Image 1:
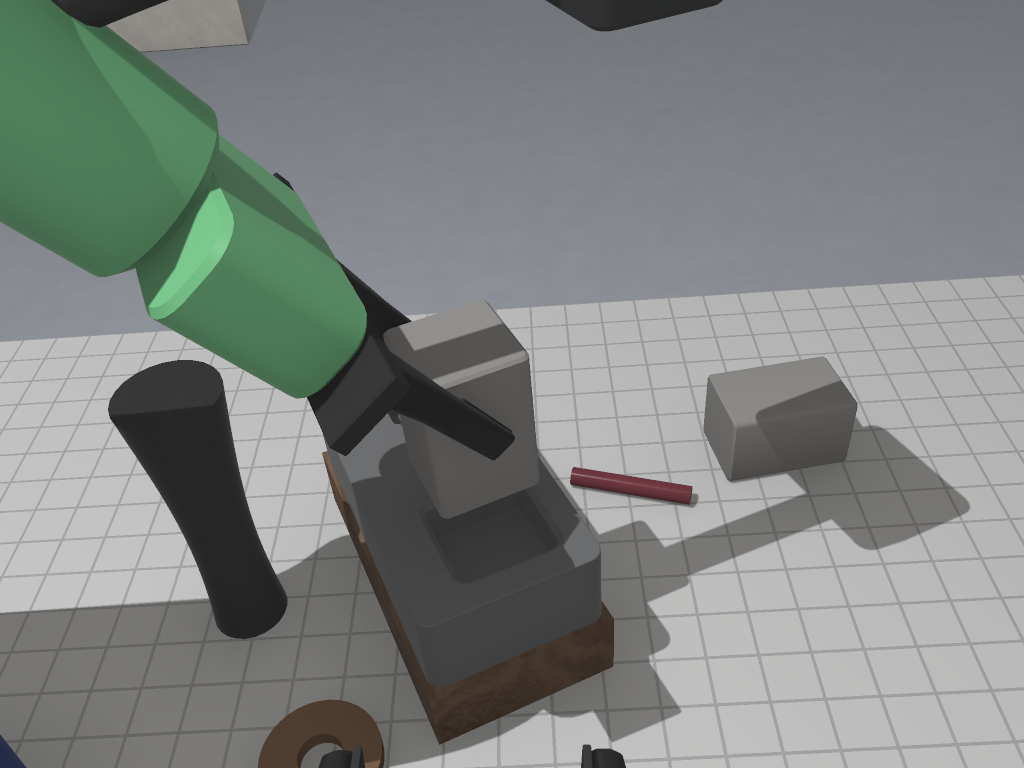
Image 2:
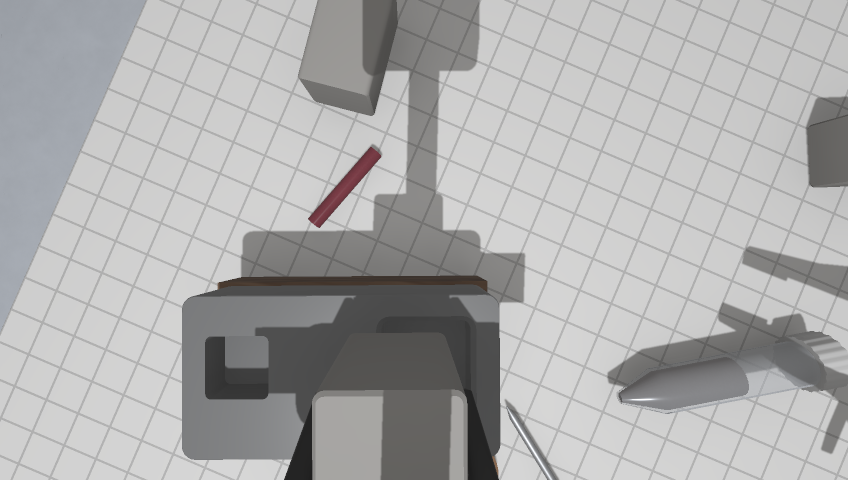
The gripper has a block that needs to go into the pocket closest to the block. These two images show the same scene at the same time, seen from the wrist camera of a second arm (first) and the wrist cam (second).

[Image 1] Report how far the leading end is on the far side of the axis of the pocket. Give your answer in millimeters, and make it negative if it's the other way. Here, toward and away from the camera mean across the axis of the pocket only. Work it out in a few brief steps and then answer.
Image 1: leading end at (473, 469), pocket at (490, 524)
Image 2: leading end at (397, 381), pocket at (426, 366)
Let g be the gap along the axis, d the offset away from image 1's camera, and s the offset to the right in image 1
s ≈ -3.2 mm
In image 1 it looks 18.6 mm out along the axis: 0.67 g + 0.74 d + 0.01 s = 18.6
In image 2 it looks -10.9 mm across the axis (right is positive): -0.91 d + 0.42 s = -10.9
Solving: g = 16.2 mm, d = 10.5 mm
Answer: 10.5

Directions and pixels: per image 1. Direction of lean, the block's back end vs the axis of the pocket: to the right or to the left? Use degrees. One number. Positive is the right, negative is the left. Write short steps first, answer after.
Leading end at (473, 469)
50 mm back along its center line: (455, 350)
If it were straight, that would be at (457, 349)
The difference has a component of 2.1 px to the left
At about 3.39 px/mm, that's 2.1 / 3.39 = 0.6 mm
Its back end leans asin(0.6 / 50) = 1° that way, so its leading end points to the right
Answer: -1

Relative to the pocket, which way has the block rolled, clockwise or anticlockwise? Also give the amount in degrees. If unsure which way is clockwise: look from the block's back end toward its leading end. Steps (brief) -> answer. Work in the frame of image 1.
Across its leading end, its midline runs from (427, 486) to (517, 452)
Matched to the pocket, that would run from (427, 486) to (517, 452)
So it's rolled about 0°
Answer: 0°

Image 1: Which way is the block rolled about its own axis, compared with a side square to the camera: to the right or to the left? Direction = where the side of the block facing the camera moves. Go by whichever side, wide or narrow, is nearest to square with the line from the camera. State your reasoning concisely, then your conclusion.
Across its leading end, its midline runs from (427, 486) to (517, 452)
Square to the camera, that would run from (424, 476) to (521, 461)
So it's rolled about 17° to the right
Answer: right
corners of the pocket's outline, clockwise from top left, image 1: (422, 508), (516, 473), (561, 541), (460, 582)
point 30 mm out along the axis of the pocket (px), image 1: (482, 460)
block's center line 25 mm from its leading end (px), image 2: (394, 413)
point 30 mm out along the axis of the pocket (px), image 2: (430, 396)
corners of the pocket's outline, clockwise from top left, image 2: (381, 321), (471, 321), (471, 411), (381, 412)
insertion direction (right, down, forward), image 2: [0.00, 0.01, 1.00]
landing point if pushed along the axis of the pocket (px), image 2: (398, 366)
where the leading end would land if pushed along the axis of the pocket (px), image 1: (477, 502)
